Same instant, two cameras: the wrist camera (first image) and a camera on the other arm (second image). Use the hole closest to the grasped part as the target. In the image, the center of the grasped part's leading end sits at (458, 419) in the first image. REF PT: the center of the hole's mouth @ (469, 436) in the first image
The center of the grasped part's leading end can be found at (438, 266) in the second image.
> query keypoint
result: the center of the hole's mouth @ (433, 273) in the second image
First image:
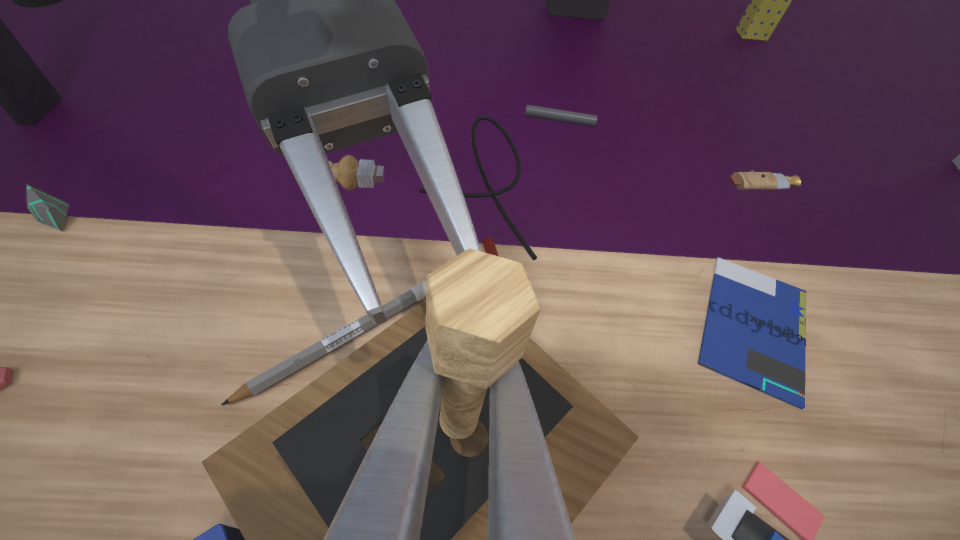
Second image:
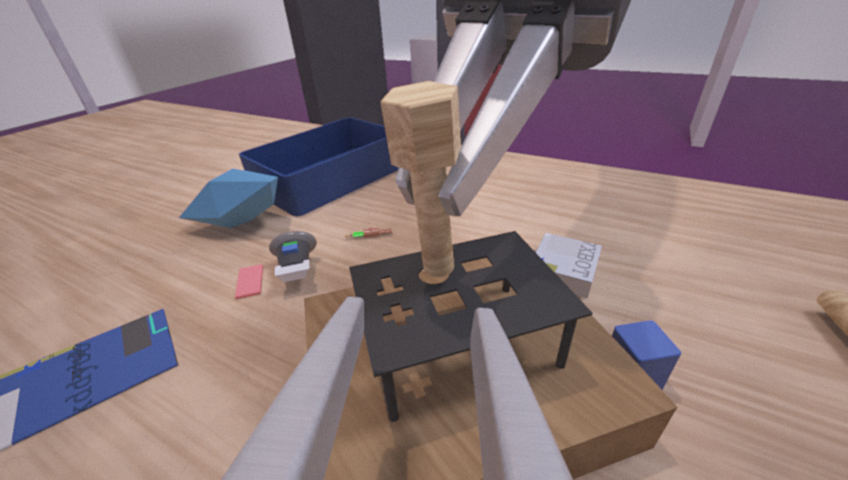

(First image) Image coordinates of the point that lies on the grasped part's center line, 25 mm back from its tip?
(463, 392)

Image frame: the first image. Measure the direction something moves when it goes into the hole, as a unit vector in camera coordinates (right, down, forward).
[-0.07, 0.59, 0.81]

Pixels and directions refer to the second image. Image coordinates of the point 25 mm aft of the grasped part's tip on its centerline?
(434, 225)

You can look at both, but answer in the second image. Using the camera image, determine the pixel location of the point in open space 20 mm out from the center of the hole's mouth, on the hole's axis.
(432, 241)

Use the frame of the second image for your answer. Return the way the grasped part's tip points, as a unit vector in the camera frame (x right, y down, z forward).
[0.11, 0.79, 0.60]

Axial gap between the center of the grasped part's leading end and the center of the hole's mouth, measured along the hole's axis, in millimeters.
8.8 mm

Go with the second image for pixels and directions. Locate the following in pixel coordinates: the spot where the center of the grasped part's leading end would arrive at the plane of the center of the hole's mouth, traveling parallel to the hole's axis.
(439, 280)

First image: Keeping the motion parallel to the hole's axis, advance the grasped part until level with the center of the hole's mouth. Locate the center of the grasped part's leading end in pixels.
(457, 426)

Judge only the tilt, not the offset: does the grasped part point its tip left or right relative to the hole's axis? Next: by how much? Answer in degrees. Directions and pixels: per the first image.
1° left

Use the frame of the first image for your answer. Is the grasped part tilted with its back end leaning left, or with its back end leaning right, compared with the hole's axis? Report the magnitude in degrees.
1° right

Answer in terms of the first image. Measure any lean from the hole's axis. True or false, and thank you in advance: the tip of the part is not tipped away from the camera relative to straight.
True

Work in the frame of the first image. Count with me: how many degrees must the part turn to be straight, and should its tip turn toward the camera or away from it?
4 degrees, away from the camera.

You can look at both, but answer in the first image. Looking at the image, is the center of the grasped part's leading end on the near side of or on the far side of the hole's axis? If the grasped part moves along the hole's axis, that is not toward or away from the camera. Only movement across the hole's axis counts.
far side

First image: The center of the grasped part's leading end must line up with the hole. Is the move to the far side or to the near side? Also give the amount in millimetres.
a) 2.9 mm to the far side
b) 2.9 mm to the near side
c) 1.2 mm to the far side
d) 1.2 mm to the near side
b
